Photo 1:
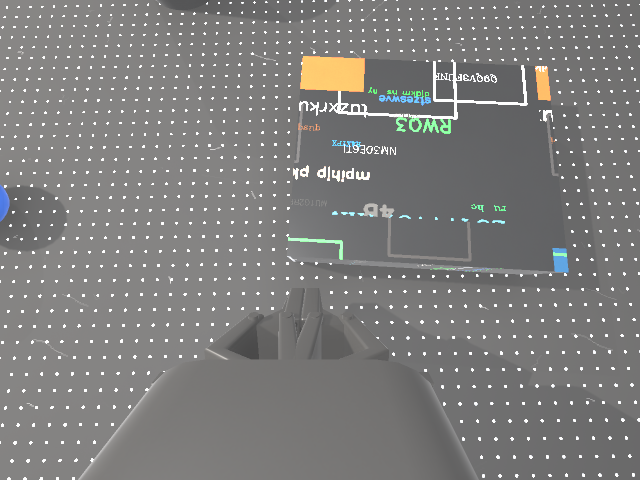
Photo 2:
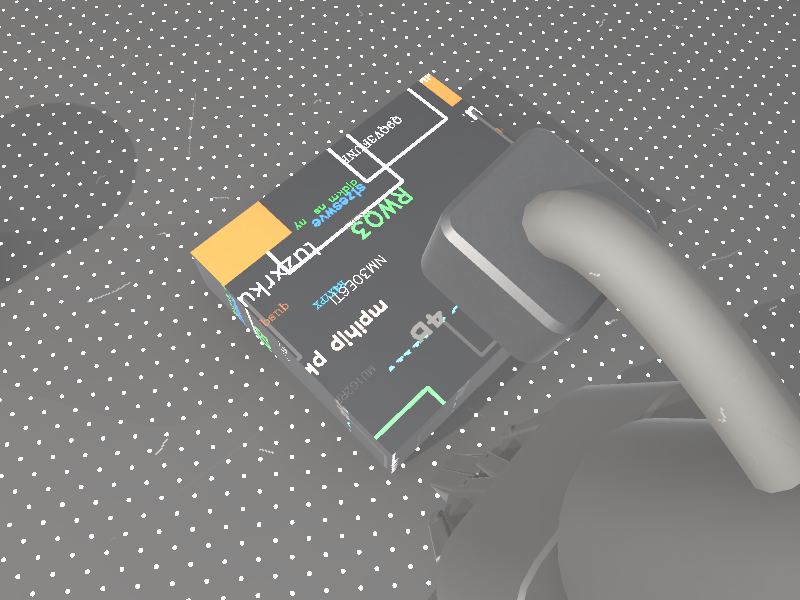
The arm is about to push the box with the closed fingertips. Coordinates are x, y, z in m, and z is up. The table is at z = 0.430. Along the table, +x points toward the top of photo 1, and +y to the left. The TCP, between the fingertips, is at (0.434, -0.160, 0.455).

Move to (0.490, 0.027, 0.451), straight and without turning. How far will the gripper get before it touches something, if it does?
All the way

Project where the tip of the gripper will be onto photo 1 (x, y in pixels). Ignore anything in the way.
(16, 217)
